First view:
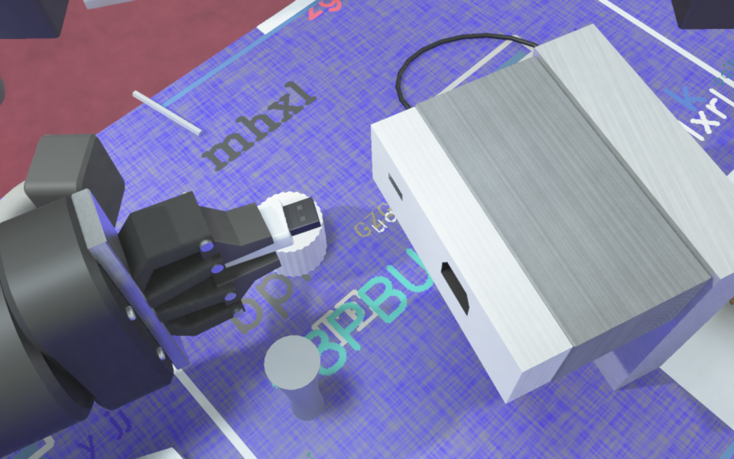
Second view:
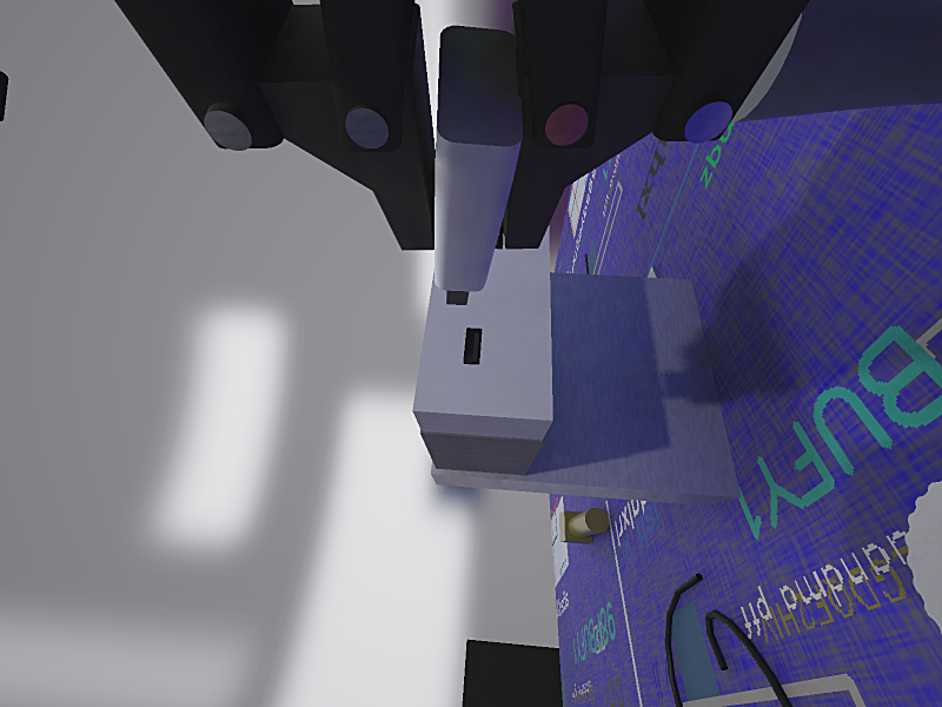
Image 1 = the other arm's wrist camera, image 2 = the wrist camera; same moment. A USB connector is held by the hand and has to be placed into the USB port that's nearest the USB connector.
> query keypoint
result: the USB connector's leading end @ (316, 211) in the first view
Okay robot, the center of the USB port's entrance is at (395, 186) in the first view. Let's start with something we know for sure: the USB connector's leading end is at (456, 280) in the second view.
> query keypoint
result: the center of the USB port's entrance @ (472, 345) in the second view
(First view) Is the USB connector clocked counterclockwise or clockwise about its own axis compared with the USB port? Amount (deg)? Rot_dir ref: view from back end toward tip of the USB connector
5° counterclockwise
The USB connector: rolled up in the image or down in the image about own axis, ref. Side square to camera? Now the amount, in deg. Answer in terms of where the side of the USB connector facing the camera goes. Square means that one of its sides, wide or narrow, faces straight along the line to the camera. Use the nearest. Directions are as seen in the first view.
35° up
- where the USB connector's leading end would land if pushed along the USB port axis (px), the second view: (462, 351)
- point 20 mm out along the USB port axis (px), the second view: (472, 307)
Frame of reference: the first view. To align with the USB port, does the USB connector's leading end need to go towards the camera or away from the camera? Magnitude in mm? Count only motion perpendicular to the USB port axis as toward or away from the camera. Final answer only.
2 mm away
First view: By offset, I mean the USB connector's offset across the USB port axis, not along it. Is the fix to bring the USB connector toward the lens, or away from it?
Away from the lens, 2 mm.
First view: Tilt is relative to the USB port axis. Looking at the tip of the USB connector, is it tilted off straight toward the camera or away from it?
Toward
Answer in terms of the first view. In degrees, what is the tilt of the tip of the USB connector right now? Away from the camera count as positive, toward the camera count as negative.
-10°
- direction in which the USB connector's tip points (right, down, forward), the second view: [-0.09, 0.31, 0.95]
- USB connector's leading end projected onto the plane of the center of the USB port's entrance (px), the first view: (393, 178)
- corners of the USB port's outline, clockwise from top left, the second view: (466, 327), (482, 328), (479, 365), (462, 364)
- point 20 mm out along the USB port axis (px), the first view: (349, 206)
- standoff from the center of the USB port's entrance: 33 mm
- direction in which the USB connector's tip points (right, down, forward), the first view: [0.95, -0.32, 0.02]
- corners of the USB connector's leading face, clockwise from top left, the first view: (311, 196), (314, 202), (321, 226), (319, 220)
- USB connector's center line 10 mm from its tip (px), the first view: (292, 219)
